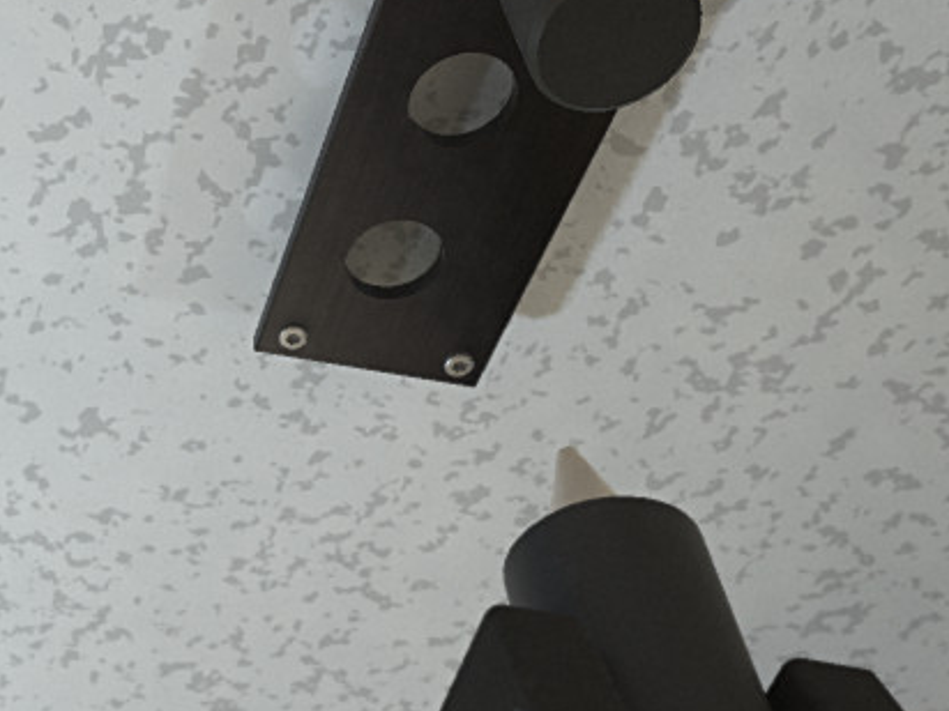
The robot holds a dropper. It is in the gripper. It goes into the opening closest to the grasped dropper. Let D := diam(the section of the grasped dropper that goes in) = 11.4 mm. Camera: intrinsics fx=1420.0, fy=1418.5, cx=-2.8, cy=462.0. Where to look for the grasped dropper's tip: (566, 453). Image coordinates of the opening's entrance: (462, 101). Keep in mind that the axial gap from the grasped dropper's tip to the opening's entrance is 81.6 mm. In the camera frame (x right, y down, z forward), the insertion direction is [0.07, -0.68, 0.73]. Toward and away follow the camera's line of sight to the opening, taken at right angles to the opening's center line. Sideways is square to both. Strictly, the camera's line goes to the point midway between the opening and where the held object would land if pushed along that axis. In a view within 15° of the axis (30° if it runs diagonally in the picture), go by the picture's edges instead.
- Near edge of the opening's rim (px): (448, 57)
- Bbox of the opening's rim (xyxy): [408, 52, 517, 147]
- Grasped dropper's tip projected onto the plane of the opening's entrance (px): (449, 95)
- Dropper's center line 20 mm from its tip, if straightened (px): (610, 585)
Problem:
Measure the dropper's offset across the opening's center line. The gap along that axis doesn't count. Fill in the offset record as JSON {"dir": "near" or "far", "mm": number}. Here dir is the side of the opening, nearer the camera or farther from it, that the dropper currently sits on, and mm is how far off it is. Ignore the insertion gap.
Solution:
{"dir": "near", "mm": 2}
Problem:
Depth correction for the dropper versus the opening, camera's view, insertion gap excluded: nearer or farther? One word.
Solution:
farther
